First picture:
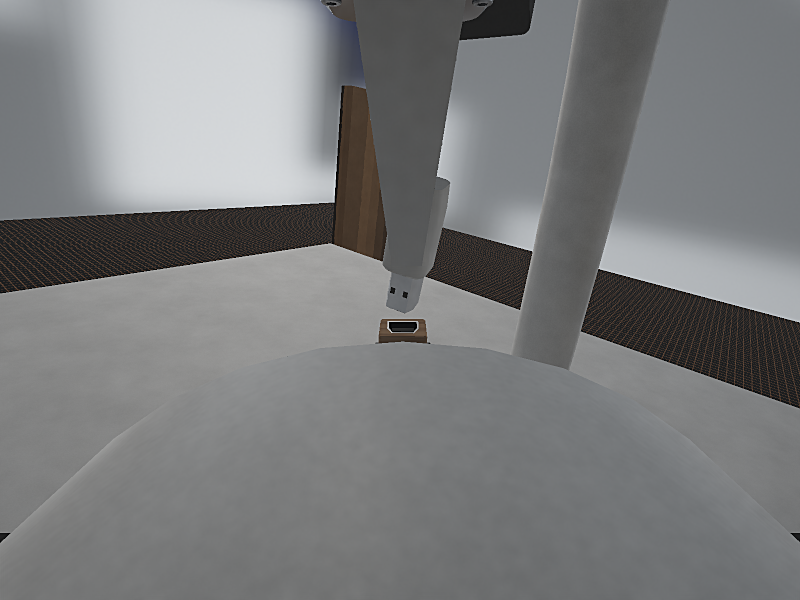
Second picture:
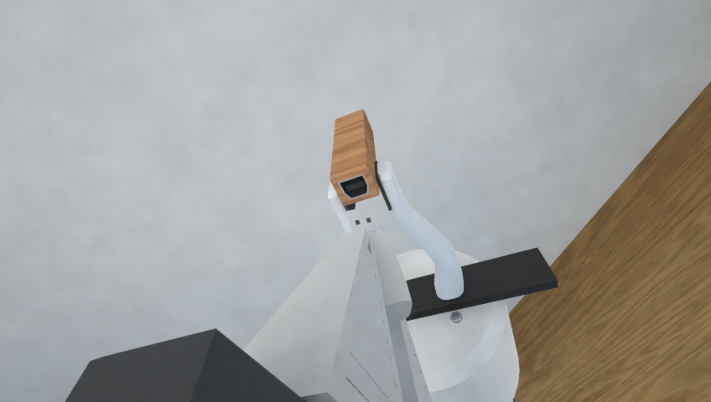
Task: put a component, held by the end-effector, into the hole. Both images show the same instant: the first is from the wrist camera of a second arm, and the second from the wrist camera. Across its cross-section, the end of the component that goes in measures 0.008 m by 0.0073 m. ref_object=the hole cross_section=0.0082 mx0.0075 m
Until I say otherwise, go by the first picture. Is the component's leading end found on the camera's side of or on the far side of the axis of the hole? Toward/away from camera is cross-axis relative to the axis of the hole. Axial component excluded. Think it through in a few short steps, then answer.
The first picture: leading end at [400, 304], hole at [402, 327]
The second picture: leading end at [358, 215], hole at [355, 187]
Let g be the gap along the axis, d the offset away from the first picture's camera, and s the offset to the right in the first picture
s ≈ -0.8 mm
In the first picture it looks 6.2 mm out along the axis: 0.91 g + 0.41 d = 6.2
In the second picture it looks 9.2 mm out along the axis: 0.59 g - 0.75 d - 0.3 s = 9.2
Solving: g = 9.0 mm, d = -4.9 mm
Answer: camera's side
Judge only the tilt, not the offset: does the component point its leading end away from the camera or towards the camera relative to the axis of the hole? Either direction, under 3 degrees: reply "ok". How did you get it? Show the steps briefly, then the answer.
If it were straight, the component would be seen about 69° from end-on
It's seen about 58° from end-on
Its tail end leans 69 - 58 = 11° towards the camera, so its leading end points away from the camera
Answer: away
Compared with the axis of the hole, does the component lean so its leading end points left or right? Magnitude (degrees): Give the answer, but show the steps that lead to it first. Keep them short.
Leading end at [400, 304]
10 mm back along its center line: [406, 272]
If it were straight, that would be at [400, 269]
The difference has a component of 6.3 px right
At about 3.79 px/mm, that's 6.3 / 3.79 = 1.7 mm
Its tail end leans asin(1.7 / 10) = 10° that way, so its leading end points left
Answer: left, 10 degrees
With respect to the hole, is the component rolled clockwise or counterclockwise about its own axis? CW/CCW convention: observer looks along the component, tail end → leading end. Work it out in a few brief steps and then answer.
Across its leading end, its midline runs from [386, 299] to [413, 309]
Matched to the hole, that would run from [385, 302] to [414, 306]
So it's rolled about 20° clockwise
Answer: clockwise
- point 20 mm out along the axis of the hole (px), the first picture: [403, 260]
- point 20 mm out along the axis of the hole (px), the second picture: [355, 228]
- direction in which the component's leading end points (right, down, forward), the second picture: [-0.24, -0.70, 0.68]
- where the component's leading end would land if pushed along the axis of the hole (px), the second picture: [358, 198]
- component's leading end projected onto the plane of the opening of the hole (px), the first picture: [400, 334]
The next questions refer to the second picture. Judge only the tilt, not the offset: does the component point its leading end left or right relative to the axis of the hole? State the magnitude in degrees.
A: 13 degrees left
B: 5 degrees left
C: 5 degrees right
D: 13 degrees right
A
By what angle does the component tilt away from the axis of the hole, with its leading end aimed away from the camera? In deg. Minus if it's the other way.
-7
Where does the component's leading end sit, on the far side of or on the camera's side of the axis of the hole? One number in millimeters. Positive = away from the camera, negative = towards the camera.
4.8
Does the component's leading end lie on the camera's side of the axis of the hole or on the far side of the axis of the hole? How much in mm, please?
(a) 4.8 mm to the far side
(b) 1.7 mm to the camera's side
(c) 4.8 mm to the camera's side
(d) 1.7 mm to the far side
a
